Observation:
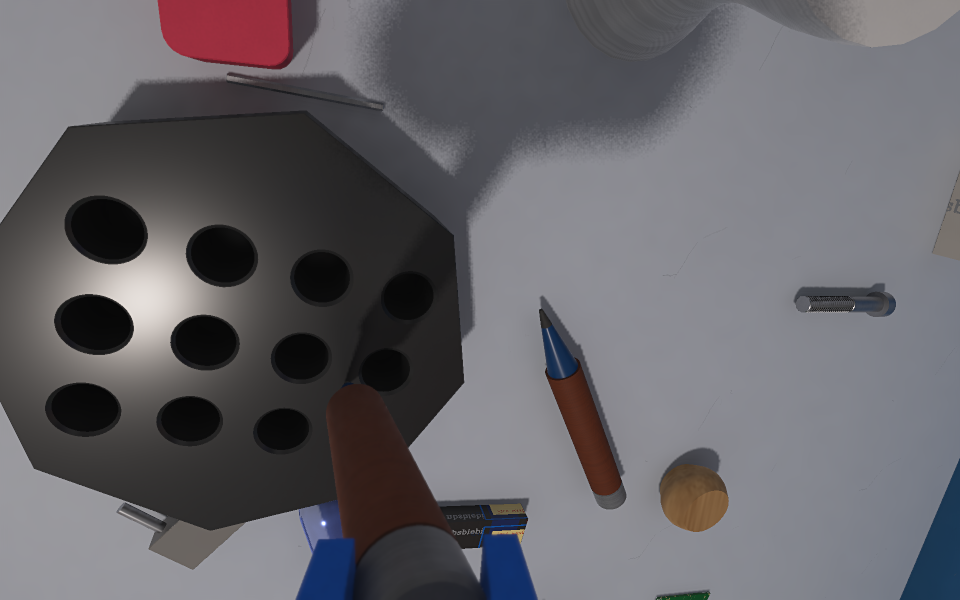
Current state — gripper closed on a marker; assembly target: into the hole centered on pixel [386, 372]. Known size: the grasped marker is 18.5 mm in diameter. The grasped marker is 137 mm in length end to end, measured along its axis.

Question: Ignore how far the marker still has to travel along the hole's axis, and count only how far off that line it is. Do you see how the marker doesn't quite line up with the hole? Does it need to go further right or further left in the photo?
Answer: It needs to go further right.
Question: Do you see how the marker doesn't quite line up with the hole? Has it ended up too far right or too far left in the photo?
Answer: It's ended up too far left.
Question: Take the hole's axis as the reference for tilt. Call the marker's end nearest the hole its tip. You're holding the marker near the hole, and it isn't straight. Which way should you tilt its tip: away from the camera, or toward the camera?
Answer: toward
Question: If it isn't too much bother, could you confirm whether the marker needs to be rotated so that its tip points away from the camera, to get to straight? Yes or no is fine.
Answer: No
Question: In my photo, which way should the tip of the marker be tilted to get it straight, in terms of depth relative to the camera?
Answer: Toward the camera
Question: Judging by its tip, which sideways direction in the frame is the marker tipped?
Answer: Left
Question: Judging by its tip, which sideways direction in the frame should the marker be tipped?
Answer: Right
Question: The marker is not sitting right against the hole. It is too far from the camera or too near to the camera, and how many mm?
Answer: Too far from the camera, by 1.2 mm.
